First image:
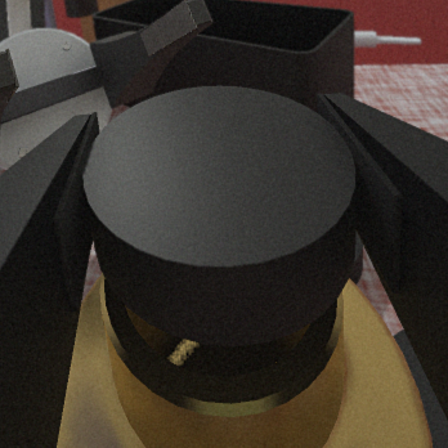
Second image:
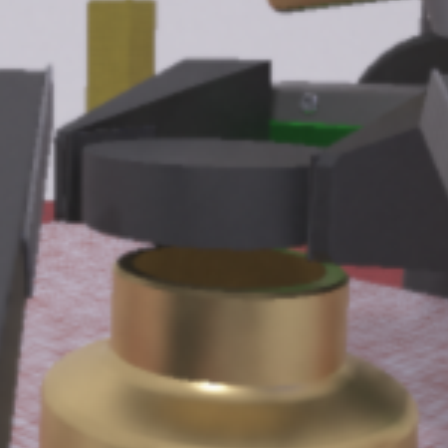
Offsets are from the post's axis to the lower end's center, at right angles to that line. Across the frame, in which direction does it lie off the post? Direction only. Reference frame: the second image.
left
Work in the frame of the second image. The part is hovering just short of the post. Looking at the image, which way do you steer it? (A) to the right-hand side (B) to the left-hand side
A
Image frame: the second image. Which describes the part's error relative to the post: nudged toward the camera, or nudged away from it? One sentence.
It's nudged toward the camera.
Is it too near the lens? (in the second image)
Yes
